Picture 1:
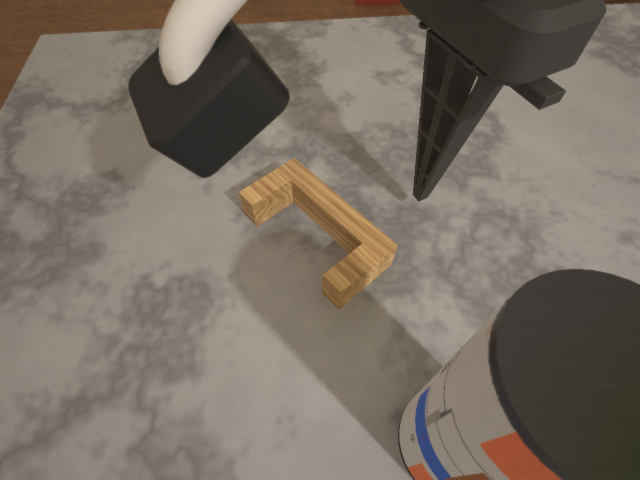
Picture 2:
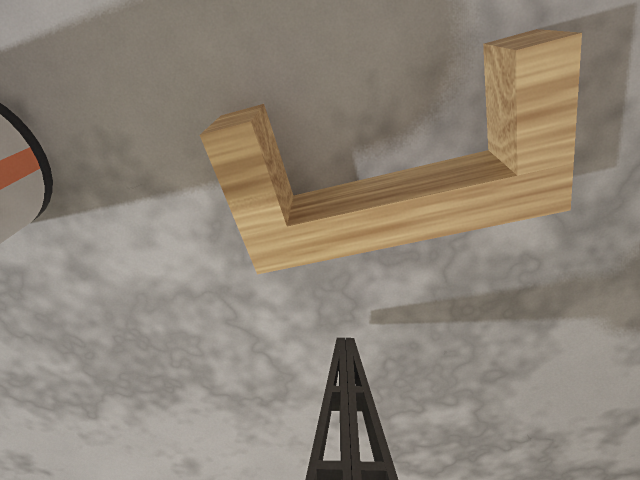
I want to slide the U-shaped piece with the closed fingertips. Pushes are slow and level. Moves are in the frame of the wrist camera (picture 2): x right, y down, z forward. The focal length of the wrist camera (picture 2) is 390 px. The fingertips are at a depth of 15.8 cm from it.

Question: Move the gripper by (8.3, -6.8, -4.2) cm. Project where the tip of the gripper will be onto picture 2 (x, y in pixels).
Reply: (634, 152)

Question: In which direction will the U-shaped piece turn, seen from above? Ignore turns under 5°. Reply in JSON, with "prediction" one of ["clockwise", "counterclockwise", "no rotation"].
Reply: {"prediction": "no rotation"}
